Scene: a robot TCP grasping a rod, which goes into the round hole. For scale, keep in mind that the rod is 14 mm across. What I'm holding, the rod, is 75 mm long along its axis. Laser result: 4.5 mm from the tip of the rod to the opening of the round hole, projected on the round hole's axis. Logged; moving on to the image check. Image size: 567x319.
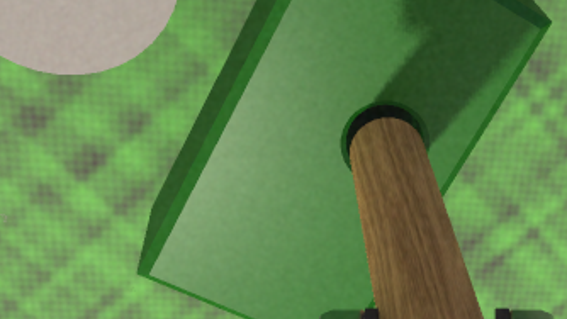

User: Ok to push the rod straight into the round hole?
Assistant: Yes. It's lined up and straight, so push it straight in.
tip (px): [387, 153]
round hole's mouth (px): [385, 144]
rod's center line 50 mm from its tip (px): [420, 281]
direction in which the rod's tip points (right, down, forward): [-0.17, -0.51, 0.85]
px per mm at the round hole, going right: 5.3
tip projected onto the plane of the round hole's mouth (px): [385, 144]
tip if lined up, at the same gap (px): [387, 152]
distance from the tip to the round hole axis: 0.2 mm
